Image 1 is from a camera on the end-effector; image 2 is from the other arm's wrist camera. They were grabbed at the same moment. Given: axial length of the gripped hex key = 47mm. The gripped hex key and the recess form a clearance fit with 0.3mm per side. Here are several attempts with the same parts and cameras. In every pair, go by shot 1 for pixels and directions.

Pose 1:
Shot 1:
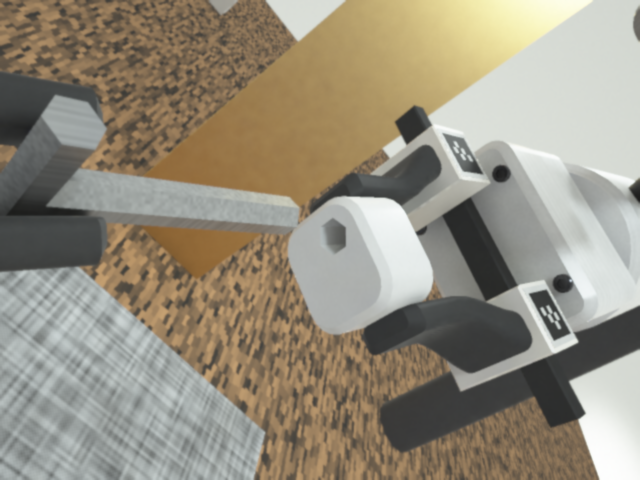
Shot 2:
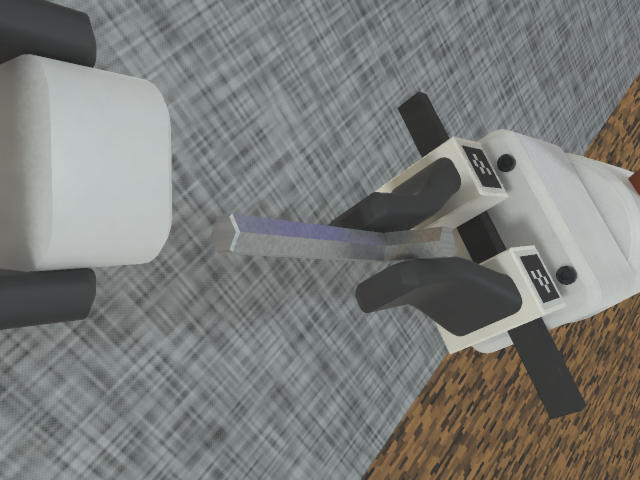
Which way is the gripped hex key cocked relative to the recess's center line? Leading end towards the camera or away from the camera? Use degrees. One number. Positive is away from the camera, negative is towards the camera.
-2.5

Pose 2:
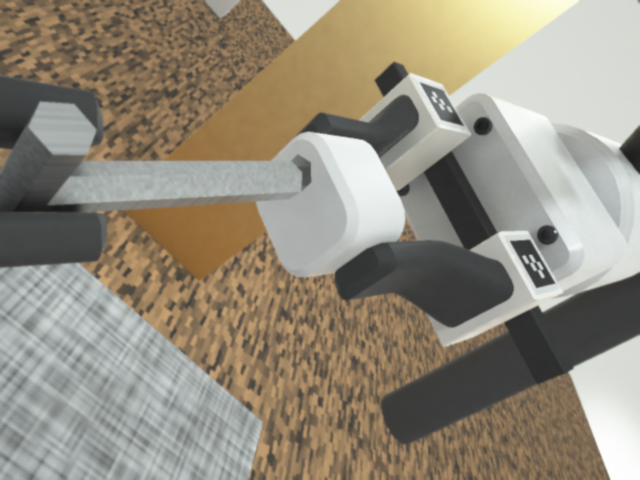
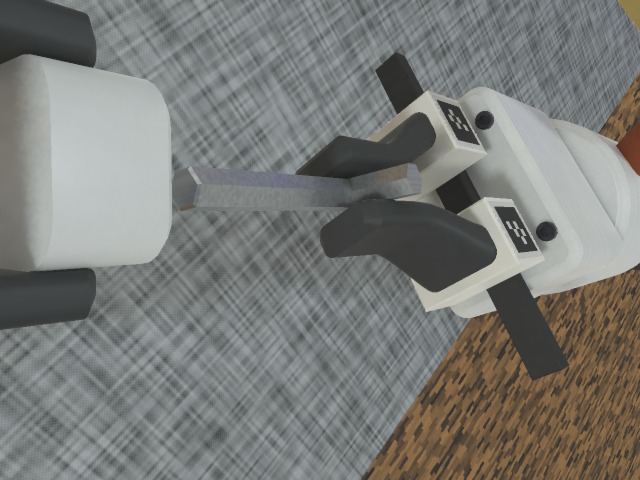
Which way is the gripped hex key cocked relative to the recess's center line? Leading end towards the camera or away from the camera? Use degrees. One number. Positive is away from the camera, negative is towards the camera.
-3.4

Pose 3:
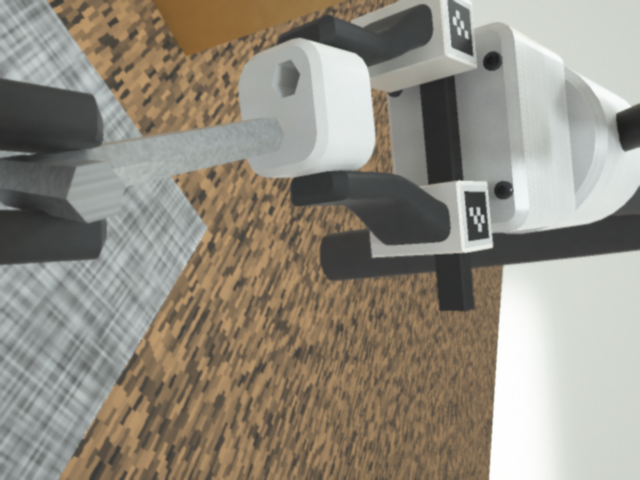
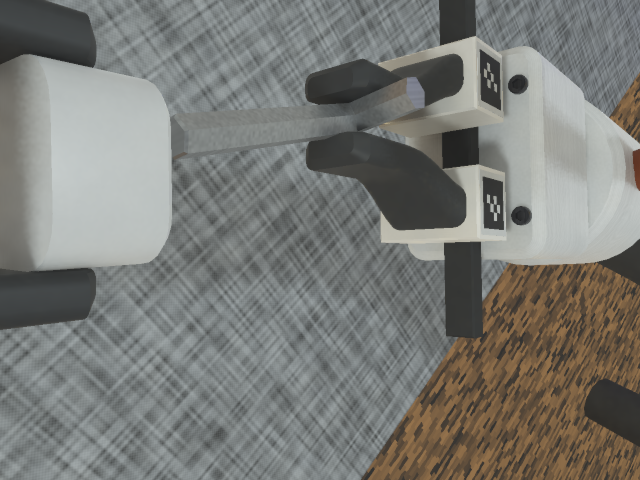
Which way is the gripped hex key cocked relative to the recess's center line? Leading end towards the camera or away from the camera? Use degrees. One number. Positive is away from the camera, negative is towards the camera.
3.7

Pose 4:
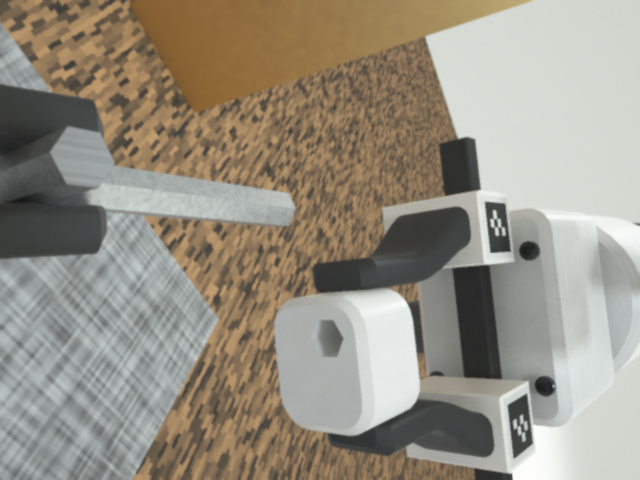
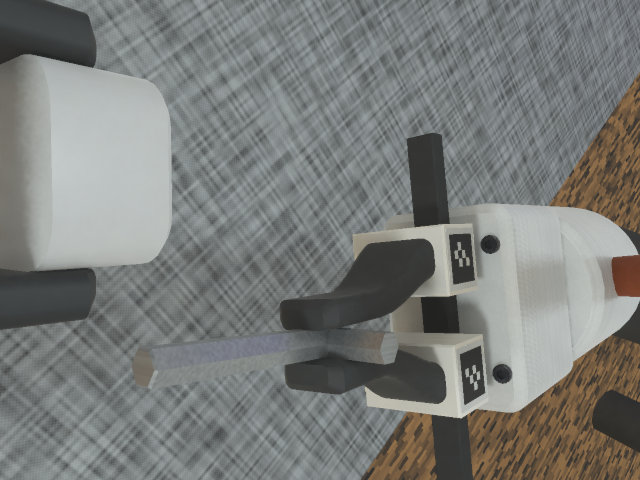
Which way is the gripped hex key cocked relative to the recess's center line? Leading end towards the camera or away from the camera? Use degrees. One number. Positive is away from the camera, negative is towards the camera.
-0.5
